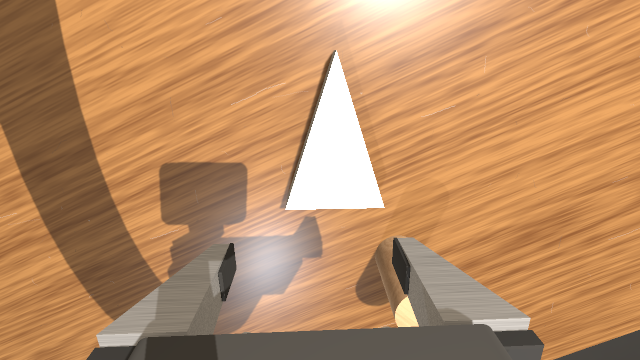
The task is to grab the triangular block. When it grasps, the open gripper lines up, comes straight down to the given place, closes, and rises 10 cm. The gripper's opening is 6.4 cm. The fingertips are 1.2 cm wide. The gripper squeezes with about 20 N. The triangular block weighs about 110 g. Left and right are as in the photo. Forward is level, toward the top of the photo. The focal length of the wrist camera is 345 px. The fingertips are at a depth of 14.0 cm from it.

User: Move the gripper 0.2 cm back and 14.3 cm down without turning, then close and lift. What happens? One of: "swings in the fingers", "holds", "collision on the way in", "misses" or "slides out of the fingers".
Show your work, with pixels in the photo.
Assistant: Open fingertips: (271, 159) and (351, 157)
Their height above the table: 0.6 cm
Way in: a finger hits the triangular block at (354, 157).
Answer: collision on the way in
